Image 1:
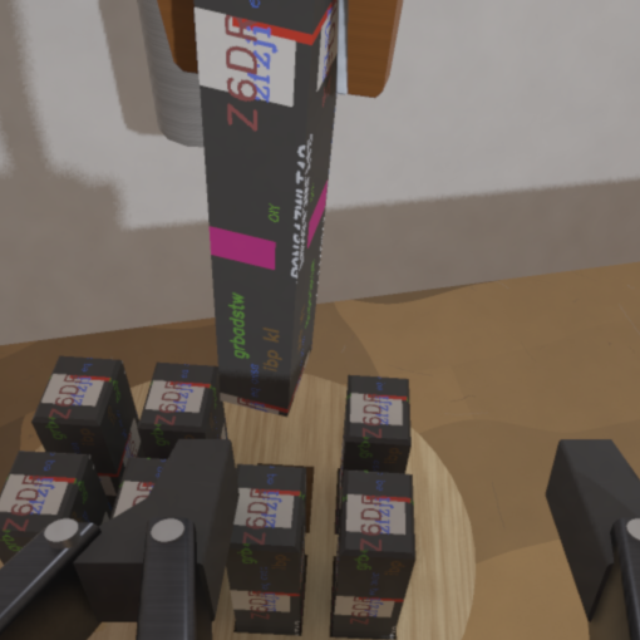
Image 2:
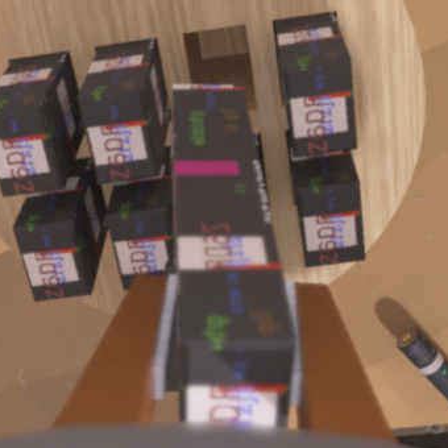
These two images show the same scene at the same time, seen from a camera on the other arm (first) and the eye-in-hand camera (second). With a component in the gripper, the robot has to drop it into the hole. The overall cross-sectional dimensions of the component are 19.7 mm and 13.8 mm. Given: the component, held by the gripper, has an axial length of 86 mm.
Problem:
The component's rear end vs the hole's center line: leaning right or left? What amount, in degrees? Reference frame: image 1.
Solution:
Right, 3 degrees

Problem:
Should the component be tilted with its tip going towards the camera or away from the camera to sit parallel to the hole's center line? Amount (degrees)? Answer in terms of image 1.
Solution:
Towards, 3 degrees

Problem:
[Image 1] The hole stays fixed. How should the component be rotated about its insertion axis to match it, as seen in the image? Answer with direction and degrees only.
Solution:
counterclockwise 10 degrees

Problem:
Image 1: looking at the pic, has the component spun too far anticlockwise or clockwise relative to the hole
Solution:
clockwise

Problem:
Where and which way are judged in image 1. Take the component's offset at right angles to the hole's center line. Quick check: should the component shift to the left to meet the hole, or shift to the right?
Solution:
It should shift to the right.

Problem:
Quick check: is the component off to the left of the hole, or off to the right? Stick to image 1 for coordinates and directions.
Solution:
It's off to the left.

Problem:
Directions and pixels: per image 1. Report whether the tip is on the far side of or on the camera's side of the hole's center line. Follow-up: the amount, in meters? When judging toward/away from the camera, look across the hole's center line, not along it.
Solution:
Far side, 0.002 m
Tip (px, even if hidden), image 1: [267, 377]
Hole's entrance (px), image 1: [282, 496]
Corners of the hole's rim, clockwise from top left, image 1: [257, 463], [314, 466], [309, 533], [248, 529]
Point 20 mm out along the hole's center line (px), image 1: [281, 447]
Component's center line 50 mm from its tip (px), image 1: [273, 143]
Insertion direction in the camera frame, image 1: [-0.07, 0.60, 0.80]
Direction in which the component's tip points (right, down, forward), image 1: [-0.12, 0.55, 0.83]
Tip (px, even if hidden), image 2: [206, 130]
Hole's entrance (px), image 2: [220, 72]
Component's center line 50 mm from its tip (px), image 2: [220, 256]
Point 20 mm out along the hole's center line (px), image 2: [220, 99]
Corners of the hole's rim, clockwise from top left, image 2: [182, 33], [246, 24], [257, 109], [196, 118]
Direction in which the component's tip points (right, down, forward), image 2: [-0.06, -0.57, 0.82]
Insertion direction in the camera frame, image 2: [0.01, -0.53, 0.85]
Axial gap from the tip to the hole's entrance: 0.041 m
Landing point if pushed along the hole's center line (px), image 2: [210, 69]
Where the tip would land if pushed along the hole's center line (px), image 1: [273, 492]

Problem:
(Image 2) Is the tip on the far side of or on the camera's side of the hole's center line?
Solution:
Camera's side

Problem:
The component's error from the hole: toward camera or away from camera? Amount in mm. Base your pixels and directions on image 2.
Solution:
Toward camera, 1 mm.
